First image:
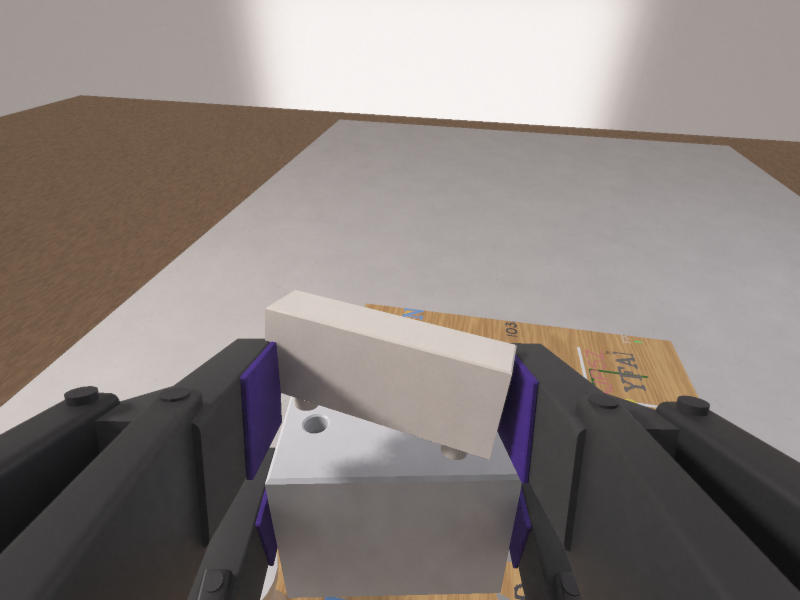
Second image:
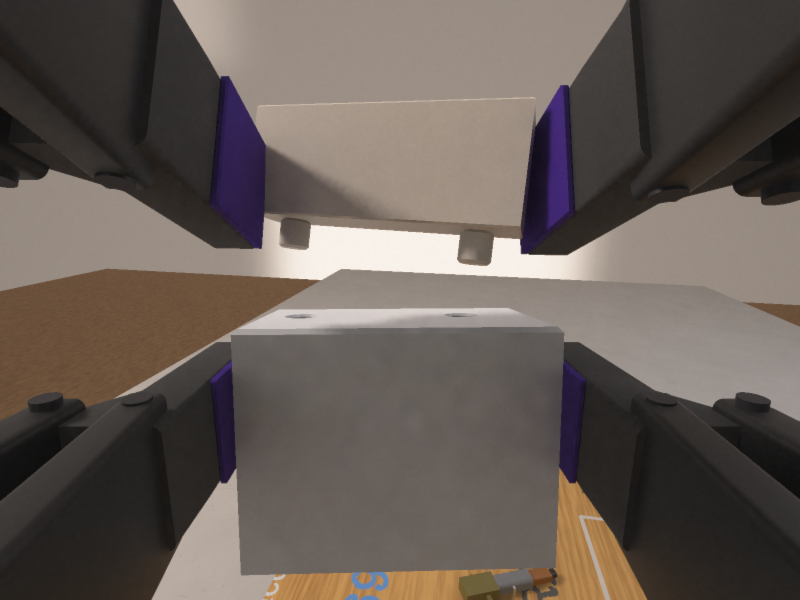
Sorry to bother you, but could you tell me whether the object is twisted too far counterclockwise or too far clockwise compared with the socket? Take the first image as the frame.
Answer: Clockwise

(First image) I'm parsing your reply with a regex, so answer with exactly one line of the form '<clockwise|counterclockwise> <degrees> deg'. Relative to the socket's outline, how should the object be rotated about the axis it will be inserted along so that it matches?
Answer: counterclockwise 20 deg

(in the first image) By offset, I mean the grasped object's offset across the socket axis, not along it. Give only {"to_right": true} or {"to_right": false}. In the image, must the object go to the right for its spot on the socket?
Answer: {"to_right": true}

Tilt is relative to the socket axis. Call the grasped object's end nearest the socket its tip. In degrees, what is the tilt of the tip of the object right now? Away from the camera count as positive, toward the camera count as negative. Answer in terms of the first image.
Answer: -4°

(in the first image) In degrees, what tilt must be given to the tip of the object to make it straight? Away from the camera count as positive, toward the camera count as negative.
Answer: +4°

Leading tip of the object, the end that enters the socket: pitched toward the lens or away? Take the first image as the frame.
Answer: Toward the lens

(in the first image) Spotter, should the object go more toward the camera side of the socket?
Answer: No

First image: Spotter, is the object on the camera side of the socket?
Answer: Yes

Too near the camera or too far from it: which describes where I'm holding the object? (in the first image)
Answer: Too near the camera.

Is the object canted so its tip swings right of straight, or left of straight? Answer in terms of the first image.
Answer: Left

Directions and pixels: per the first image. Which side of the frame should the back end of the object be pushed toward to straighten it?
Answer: Left

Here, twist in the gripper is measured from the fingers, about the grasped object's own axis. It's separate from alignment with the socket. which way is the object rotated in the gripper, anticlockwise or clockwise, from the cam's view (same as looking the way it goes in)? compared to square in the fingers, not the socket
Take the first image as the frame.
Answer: clockwise

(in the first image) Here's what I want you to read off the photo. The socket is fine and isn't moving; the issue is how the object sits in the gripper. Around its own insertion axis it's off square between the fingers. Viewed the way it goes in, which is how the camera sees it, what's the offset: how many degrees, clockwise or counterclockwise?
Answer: 19 degrees clockwise
